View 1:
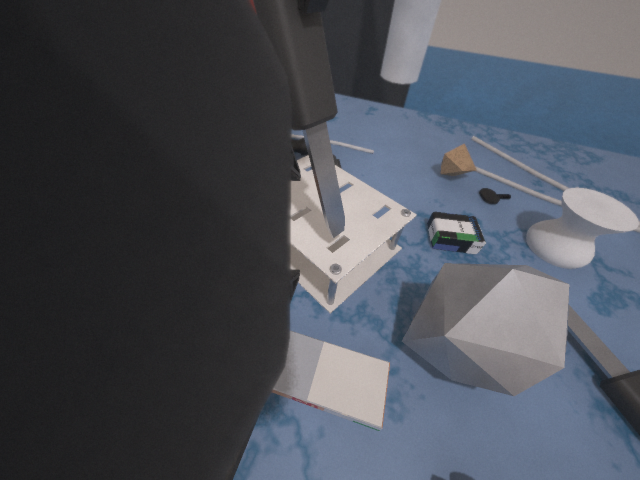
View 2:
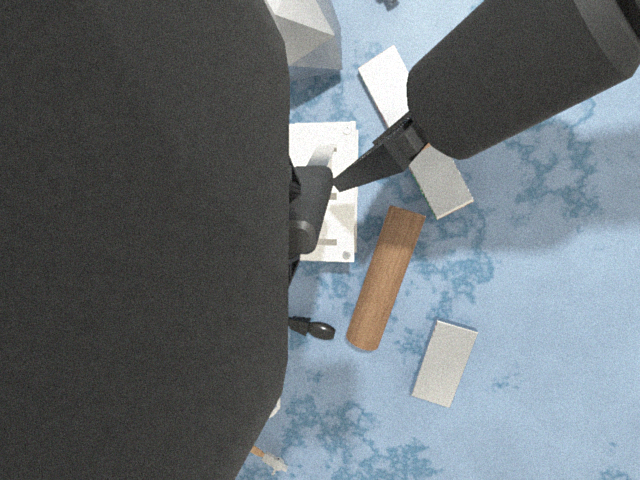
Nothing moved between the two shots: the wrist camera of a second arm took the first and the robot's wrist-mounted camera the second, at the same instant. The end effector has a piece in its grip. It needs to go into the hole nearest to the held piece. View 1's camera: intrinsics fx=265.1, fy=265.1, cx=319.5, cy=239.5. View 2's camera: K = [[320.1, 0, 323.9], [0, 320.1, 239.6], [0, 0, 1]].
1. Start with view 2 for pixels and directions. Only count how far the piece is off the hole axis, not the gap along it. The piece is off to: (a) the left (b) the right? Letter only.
b
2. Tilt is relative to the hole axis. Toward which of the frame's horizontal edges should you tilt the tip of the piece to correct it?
Toward the bottom edge
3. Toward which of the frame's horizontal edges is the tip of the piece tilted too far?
Toward the top edge
